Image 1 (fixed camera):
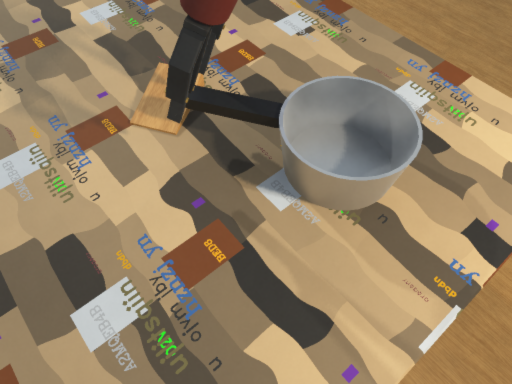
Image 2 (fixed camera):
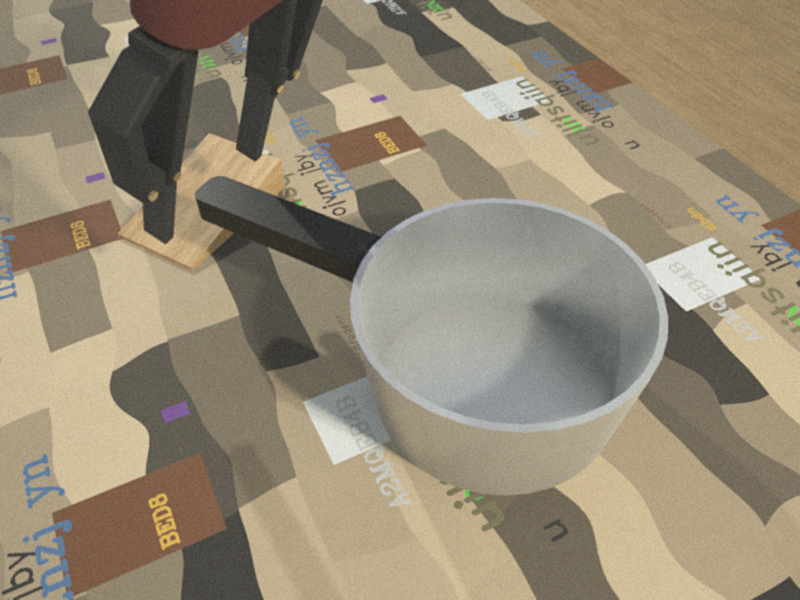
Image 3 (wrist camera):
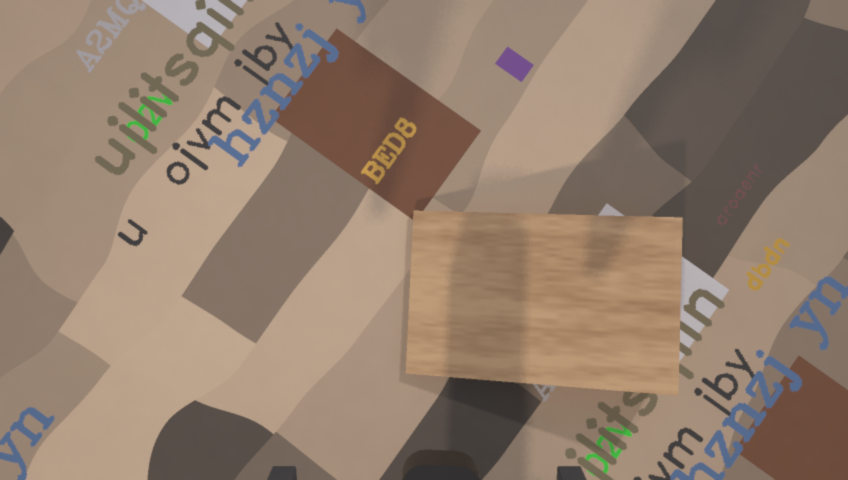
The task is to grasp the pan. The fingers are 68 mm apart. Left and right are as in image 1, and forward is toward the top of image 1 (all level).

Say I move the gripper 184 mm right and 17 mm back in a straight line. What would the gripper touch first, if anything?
The pan
